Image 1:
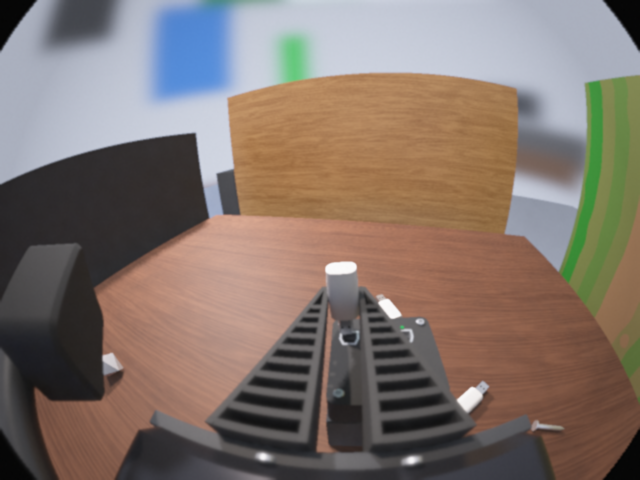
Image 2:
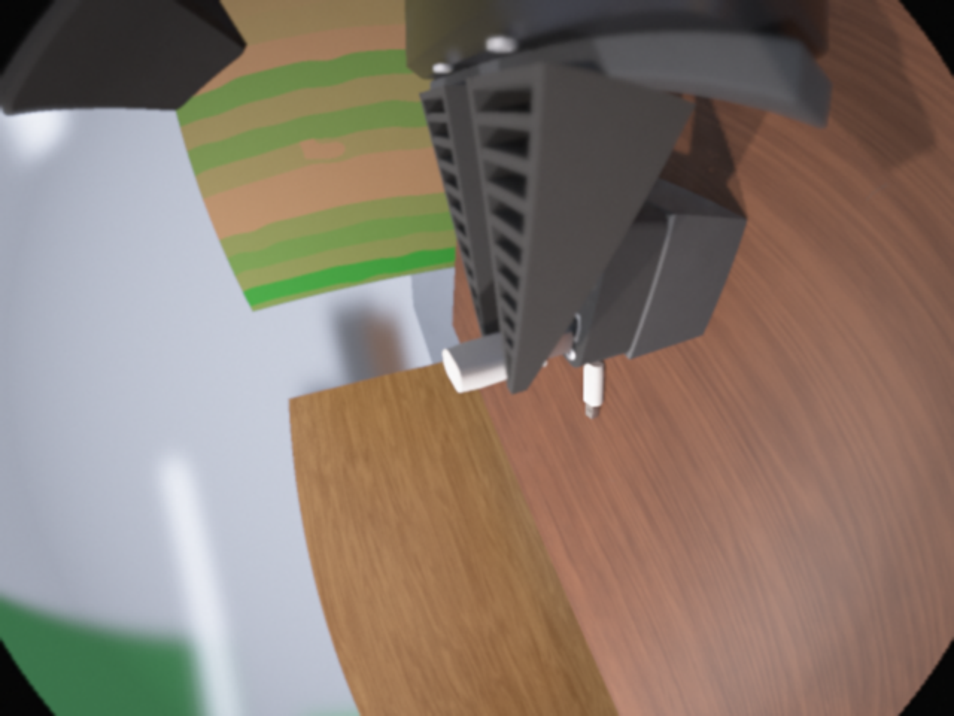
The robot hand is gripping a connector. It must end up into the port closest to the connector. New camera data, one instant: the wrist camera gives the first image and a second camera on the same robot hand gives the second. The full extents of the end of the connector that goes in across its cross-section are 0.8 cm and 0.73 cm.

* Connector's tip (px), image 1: (346, 329)
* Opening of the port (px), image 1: (349, 337)
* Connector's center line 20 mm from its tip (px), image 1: (344, 302)
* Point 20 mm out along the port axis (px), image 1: (350, 311)
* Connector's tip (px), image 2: (566, 335)
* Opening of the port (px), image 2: (571, 322)
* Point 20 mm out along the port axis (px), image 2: (517, 334)
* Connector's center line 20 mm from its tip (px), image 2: (514, 351)
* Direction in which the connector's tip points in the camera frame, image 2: [0.91, -0.27, 0.31]
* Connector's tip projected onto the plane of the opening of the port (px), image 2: (571, 334)
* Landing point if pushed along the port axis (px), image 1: (346, 332)
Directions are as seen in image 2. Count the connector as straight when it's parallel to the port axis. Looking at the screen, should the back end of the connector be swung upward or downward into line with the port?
upward
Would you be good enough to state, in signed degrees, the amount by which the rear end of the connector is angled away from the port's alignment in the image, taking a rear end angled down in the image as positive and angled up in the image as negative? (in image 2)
+3°
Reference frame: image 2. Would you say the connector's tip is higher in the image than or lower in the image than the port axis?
Lower
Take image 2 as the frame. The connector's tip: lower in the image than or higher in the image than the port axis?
Lower
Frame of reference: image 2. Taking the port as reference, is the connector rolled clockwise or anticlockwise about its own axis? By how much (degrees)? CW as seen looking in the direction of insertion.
Anticlockwise, 1 degree
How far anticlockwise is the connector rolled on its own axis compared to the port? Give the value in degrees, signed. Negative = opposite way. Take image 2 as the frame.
1
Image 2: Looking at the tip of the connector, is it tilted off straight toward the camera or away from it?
Away
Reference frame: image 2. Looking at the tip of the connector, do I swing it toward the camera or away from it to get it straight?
Toward
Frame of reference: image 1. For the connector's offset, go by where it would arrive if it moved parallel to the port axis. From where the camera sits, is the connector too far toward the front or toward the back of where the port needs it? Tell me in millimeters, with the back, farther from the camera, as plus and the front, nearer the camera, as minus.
+4.0 mm
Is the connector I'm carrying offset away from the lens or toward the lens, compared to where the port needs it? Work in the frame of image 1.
It's offset away from the lens.
